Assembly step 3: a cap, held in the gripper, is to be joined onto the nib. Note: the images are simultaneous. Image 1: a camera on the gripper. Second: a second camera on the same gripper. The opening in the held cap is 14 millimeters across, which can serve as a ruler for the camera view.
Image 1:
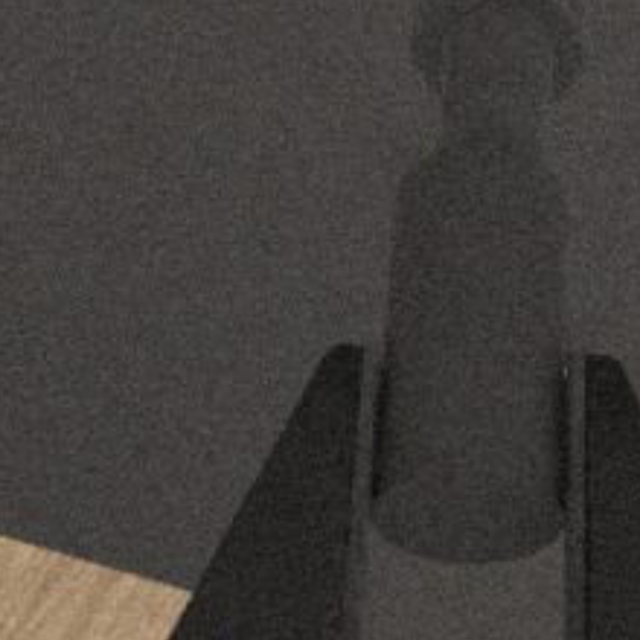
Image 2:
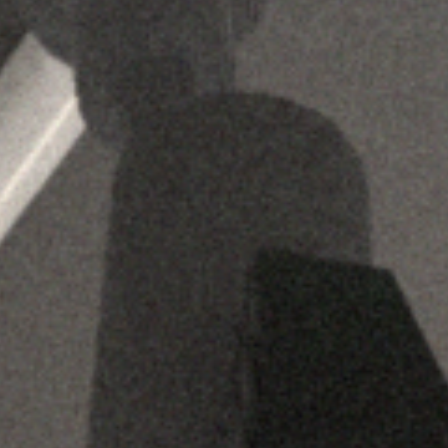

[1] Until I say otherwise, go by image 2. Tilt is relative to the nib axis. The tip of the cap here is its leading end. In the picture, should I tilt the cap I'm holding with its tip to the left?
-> Yes
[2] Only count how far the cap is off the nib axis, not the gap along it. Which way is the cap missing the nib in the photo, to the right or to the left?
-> It's missing it to the right.
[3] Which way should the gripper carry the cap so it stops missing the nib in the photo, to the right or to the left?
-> It should carry it to the left.
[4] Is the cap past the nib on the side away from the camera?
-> Yes
